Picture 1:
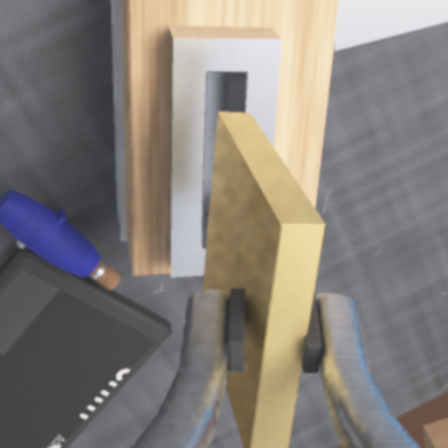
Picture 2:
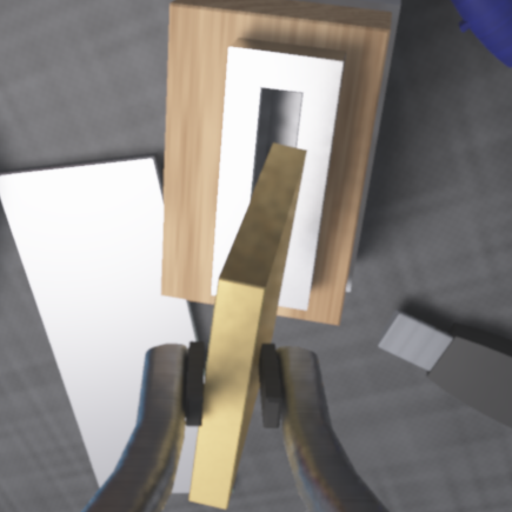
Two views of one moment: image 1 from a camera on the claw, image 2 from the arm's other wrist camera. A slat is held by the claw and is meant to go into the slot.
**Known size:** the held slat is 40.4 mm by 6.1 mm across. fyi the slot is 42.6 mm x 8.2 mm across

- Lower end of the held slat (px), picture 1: (224, 212)
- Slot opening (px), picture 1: (222, 166)
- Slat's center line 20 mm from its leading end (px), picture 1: (245, 263)
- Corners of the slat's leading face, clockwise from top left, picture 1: (217, 111), (250, 112), (229, 301), (200, 302)
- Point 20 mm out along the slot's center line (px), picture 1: (241, 207)
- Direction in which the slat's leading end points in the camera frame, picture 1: [-0.25, -0.45, 0.86]
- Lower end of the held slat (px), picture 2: (273, 246)
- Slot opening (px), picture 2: (271, 189)
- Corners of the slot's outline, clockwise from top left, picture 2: (261, 88), (302, 93), (279, 278), (244, 272)
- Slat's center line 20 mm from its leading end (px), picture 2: (255, 303)
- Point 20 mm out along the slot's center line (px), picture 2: (255, 228)
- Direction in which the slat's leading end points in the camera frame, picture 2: [0.18, -0.52, 0.84]
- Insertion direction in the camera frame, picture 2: [0.18, -0.48, 0.86]
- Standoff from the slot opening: 23.9 mm
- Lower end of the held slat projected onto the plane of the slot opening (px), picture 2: (289, 197)
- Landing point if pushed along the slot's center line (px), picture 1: (204, 161)

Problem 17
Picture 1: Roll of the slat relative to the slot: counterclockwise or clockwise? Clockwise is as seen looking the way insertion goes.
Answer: Clockwise

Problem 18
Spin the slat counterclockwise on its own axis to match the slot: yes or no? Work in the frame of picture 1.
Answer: Yes

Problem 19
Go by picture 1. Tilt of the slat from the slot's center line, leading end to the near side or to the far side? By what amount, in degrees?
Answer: 2° to the far side

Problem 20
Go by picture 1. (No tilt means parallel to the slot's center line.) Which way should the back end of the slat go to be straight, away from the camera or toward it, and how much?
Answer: Away from the camera, 2 degrees.

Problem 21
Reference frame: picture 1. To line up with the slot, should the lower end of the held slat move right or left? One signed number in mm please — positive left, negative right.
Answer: -3.4

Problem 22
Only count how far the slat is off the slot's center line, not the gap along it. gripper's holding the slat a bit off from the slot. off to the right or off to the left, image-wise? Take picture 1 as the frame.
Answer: to the left

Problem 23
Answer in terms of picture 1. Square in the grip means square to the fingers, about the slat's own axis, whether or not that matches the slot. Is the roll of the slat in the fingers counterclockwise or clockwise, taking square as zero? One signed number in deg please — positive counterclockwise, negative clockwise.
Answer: -4

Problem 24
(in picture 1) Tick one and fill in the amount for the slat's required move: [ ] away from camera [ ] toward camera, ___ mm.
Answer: Away from camera, 2.7 mm

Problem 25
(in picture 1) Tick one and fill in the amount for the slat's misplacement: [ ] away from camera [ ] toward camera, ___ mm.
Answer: Toward camera, 2.7 mm

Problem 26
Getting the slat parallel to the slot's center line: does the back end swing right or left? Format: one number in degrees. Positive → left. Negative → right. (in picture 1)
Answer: +1

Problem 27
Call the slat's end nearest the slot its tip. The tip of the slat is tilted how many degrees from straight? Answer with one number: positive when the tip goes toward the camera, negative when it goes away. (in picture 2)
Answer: +2°

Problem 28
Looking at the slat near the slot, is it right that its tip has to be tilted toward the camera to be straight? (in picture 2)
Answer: No
